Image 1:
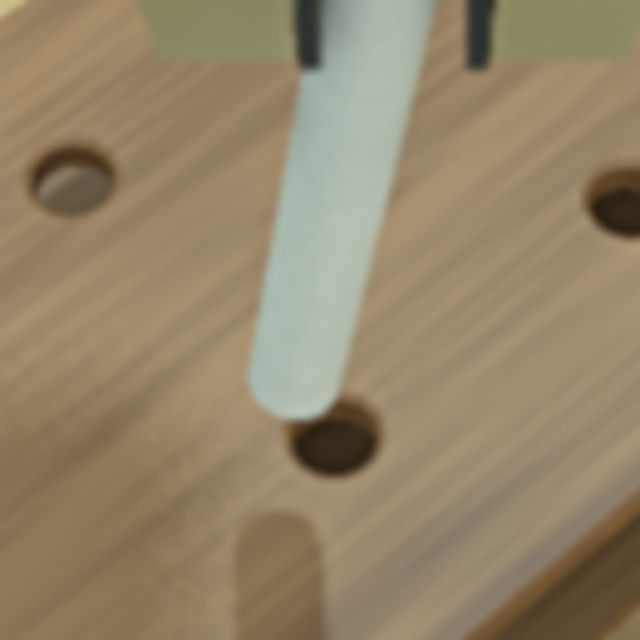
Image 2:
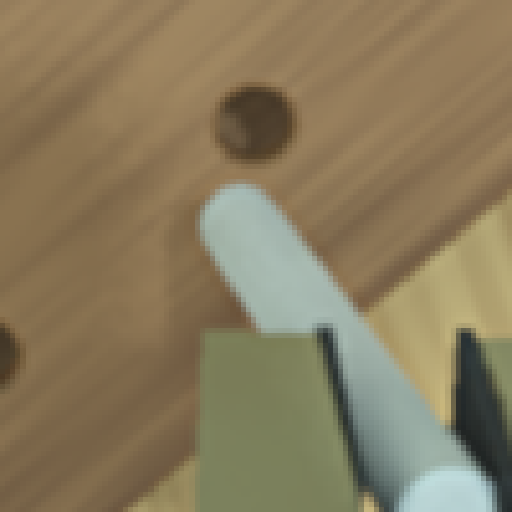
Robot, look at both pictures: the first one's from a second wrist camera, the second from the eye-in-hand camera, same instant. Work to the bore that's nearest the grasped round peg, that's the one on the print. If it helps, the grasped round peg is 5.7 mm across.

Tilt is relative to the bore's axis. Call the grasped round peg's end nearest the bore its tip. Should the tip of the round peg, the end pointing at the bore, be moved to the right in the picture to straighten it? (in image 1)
Yes
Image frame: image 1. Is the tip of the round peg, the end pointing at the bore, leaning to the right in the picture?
No
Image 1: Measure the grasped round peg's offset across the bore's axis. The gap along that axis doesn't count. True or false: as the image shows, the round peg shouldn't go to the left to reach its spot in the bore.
True
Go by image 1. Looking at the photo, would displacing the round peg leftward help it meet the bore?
No
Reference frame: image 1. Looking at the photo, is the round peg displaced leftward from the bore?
Yes
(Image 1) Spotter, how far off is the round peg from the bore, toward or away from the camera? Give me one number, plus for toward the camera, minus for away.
+3 mm
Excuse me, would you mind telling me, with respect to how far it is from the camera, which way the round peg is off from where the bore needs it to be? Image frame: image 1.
Too near the camera
